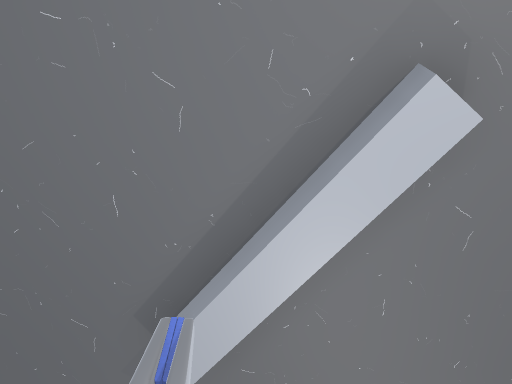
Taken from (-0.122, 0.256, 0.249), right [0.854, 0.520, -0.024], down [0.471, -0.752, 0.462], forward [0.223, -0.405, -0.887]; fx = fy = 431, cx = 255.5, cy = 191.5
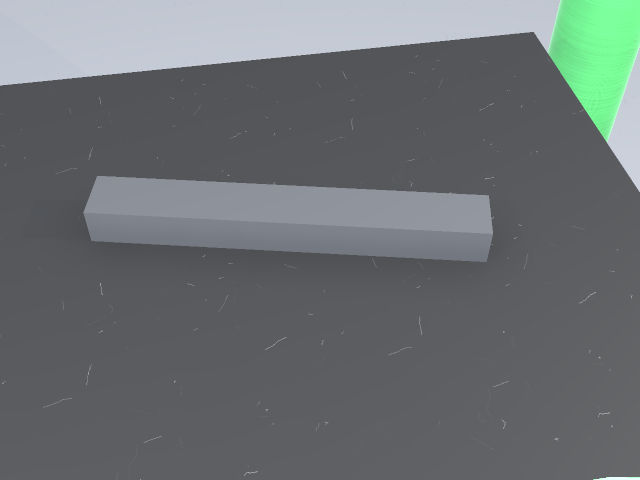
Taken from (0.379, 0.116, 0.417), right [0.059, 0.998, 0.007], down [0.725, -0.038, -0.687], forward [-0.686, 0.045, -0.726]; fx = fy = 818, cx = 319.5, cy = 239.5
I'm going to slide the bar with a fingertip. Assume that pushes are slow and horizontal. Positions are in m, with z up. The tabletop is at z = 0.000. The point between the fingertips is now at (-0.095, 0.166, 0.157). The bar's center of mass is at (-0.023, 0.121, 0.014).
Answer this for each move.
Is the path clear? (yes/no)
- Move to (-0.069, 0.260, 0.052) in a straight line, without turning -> yes
